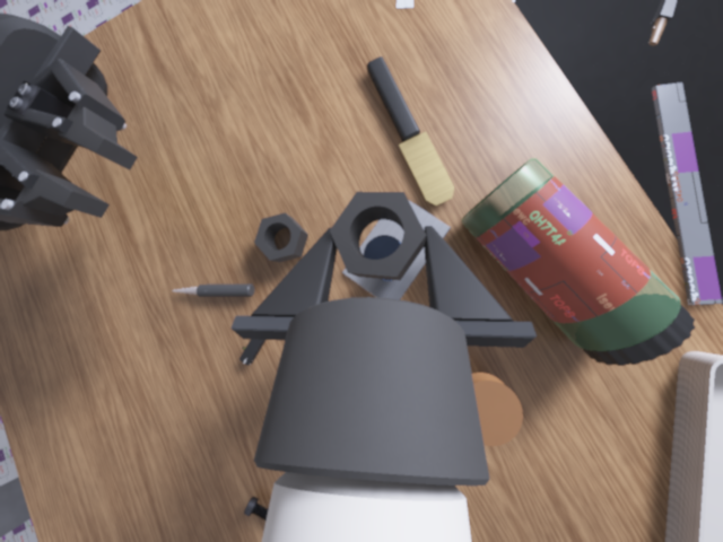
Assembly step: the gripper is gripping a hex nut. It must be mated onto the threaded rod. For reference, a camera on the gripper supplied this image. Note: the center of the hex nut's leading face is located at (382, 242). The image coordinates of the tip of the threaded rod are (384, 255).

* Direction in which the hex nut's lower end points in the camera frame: [0.20, 0.14, 0.97]
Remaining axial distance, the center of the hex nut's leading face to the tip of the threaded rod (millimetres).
Can't tell exactly from nearly end-on: roughly 0 to 12 mm. A look from the side would help.
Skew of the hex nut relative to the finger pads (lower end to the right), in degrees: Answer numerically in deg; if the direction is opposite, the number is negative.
6
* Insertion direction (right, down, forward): [0.10, 0.08, 0.99]
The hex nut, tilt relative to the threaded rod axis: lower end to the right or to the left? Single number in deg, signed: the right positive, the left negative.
6
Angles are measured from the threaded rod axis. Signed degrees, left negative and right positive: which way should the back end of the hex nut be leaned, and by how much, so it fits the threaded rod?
+6°
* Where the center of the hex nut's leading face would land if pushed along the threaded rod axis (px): (382, 243)
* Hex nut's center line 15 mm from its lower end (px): (377, 235)
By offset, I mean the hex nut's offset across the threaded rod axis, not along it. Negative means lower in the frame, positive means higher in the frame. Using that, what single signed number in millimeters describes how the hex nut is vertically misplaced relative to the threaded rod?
+6.6 mm
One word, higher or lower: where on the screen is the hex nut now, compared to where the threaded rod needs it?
higher
